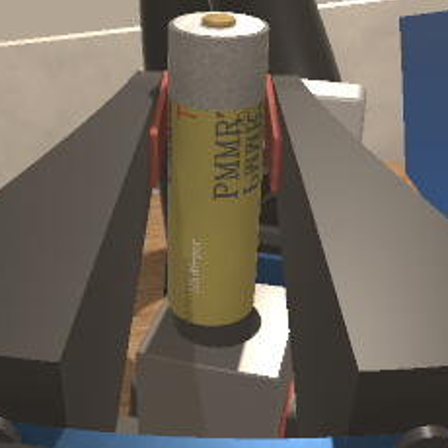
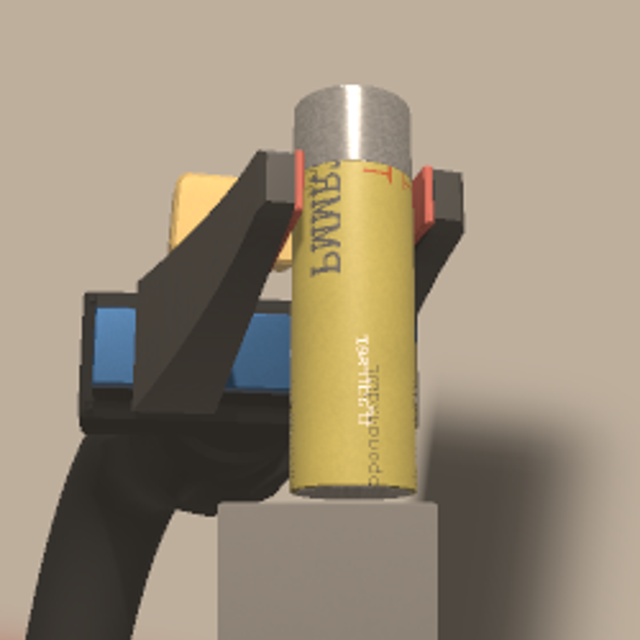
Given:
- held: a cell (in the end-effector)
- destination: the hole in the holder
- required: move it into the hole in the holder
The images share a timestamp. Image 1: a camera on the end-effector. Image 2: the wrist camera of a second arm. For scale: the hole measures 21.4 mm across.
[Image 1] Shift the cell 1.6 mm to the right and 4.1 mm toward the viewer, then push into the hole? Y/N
Yes. It's already straight, so go ahead.
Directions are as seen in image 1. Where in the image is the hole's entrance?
[216, 319]
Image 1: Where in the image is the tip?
[210, 300]
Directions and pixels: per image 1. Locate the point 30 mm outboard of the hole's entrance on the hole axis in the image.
[220, 214]
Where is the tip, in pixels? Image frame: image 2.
[353, 494]
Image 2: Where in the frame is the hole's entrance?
[337, 512]
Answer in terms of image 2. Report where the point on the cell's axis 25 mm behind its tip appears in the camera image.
[353, 346]
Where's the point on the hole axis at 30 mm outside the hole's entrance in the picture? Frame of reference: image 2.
[337, 339]
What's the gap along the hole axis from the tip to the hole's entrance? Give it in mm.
2.7 mm
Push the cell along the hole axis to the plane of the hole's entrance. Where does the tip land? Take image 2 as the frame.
[353, 510]
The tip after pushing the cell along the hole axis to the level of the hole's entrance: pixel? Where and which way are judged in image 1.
[210, 309]
